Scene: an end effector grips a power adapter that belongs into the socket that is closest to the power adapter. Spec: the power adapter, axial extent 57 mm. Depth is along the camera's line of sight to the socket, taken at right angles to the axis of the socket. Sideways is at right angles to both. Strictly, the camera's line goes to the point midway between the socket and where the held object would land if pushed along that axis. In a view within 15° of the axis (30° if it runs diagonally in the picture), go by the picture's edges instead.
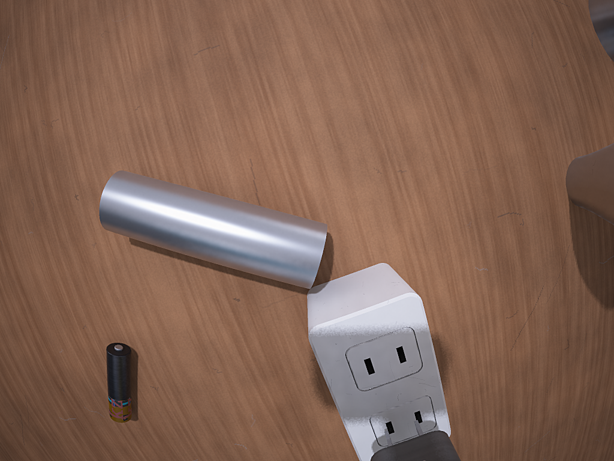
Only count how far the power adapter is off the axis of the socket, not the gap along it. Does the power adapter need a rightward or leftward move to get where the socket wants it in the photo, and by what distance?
Rightward, 2 mm
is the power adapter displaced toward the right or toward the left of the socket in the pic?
toward the left
